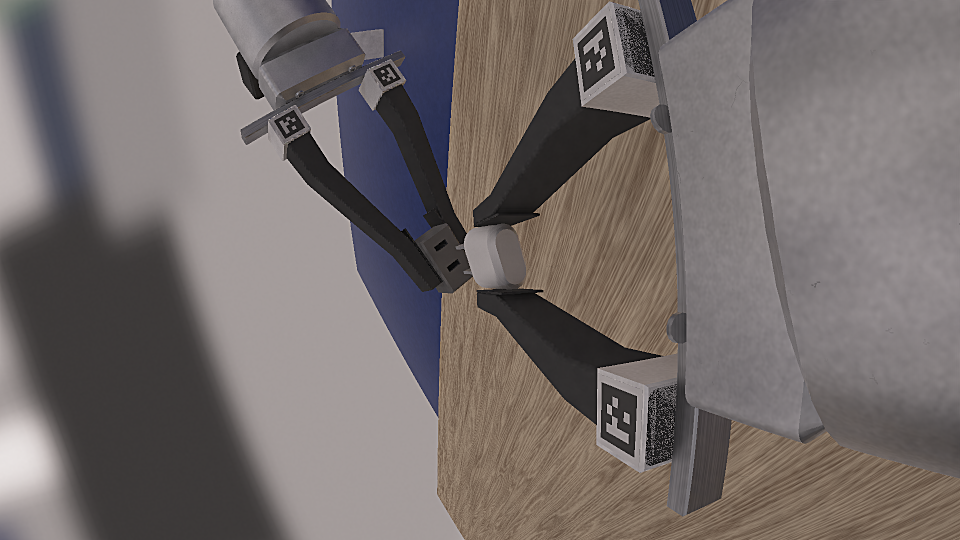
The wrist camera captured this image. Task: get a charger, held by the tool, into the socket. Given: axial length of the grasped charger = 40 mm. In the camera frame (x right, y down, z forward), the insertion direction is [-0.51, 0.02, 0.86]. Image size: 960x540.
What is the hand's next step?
Twist the charger 15° anticlockwise, as seen from its tail end. Move the charger 2.2 mm toward the top of the picture and 1.3 mm toward the viewer. Then slide it straight in.
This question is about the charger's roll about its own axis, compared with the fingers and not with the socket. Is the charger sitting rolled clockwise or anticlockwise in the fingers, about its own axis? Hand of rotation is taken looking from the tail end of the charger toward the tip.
Anticlockwise
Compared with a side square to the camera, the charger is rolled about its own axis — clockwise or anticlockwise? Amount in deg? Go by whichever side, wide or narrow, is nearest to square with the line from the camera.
18° anticlockwise
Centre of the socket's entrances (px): (447, 255)
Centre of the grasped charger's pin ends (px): (464, 258)
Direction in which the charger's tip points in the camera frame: [-0.51, -0.01, 0.86]
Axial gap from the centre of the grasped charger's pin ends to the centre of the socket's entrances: 16.4 mm
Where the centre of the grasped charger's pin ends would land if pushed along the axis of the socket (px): (449, 259)
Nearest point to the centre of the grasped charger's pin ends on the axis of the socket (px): (462, 254)
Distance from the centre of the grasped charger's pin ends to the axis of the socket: 2.5 mm
